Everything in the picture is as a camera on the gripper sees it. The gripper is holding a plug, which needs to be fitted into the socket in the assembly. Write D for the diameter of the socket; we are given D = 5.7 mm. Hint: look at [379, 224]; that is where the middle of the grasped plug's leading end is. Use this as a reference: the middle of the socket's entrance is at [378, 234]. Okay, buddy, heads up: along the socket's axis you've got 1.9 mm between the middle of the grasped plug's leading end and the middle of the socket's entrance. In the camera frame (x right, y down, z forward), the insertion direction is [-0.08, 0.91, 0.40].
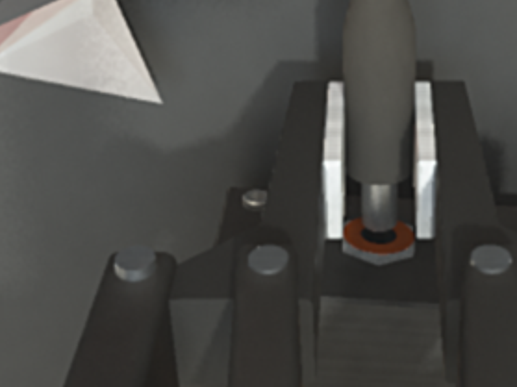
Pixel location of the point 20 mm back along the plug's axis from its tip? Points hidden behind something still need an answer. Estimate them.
[379, 114]
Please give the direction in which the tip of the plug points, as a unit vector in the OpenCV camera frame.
[0.00, 0.87, 0.50]
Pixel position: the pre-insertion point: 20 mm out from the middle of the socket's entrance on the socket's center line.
[389, 119]
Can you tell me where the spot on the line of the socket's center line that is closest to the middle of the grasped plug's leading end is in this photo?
[379, 224]
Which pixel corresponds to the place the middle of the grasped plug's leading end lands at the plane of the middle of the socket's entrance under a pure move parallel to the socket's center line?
[378, 235]
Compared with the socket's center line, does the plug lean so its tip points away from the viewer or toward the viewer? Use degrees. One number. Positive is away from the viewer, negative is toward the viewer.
6
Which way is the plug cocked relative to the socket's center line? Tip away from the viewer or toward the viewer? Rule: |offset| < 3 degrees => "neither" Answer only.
Away
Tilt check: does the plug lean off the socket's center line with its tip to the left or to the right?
Right
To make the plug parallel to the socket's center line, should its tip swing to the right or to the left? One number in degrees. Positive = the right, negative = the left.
-4
